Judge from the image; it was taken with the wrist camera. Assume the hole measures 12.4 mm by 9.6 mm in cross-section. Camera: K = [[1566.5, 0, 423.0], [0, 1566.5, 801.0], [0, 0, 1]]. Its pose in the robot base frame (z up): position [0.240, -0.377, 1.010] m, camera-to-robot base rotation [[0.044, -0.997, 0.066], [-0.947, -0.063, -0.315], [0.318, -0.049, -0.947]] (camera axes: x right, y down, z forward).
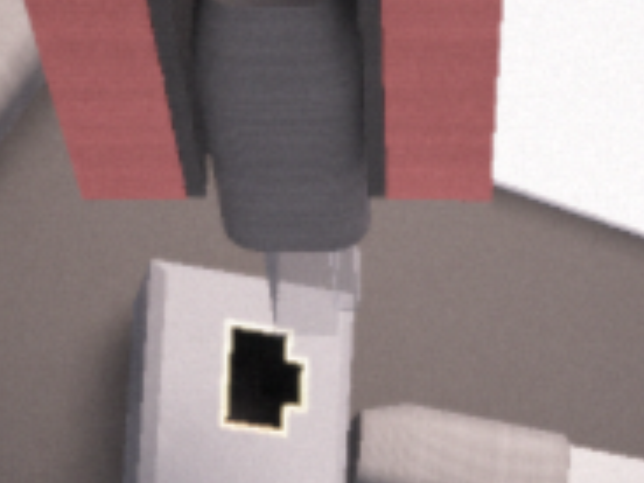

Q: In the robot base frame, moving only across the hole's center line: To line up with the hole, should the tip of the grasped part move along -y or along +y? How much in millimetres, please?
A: 0.0 mm

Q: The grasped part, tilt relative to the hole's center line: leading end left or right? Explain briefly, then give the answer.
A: Leading end at (308, 292)
30 mm back along its center line: (285, 83)
If it were straight, that would be at (390, 174)
The difference has a component of 99.0 px left
At about 10.83 px/mm, that's 99.0 / 10.83 = 9.1 mm
Its top leans asin(9.1 / 30) = 18° that way, so its leading end points right
=> Right

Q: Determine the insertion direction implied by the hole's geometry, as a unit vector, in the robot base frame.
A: [0.00, 0.00, -1.00]

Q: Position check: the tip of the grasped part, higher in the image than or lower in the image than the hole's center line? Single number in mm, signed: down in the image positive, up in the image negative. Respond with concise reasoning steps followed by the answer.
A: Leading end at (308, 292), hole at (256, 378)
Gap along the axis ≈ 25.3 mm
Pushed straight in, it lands at (257, 365)
Its miss has a component of 12.7 px up in the image
Scale that way ≈ 7.96 px/mm
Offset = 12.7 / 7.96 = 1.6 mm
=> -1.6

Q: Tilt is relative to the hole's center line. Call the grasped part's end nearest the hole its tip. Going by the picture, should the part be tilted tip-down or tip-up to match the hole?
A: tip-up

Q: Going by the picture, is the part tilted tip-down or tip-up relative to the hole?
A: tip-down

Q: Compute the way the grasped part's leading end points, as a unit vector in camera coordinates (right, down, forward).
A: [0.00, 0.32, 0.95]

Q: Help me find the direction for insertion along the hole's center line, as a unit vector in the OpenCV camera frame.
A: [-0.32, 0.05, 0.95]

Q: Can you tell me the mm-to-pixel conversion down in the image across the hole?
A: 8.0

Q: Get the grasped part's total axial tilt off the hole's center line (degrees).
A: 24°
